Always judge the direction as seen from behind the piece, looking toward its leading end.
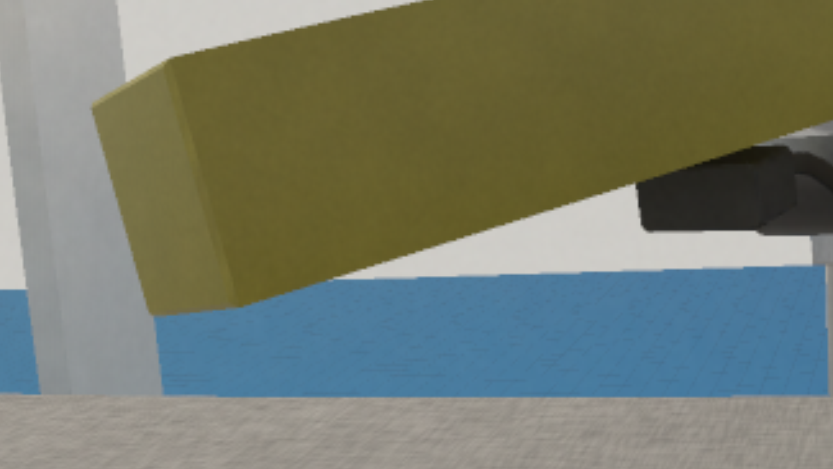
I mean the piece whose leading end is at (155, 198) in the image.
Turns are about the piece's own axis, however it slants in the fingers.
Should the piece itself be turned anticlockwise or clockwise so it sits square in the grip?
anticlockwise
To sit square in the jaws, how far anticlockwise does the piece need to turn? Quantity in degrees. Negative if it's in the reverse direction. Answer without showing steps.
+9
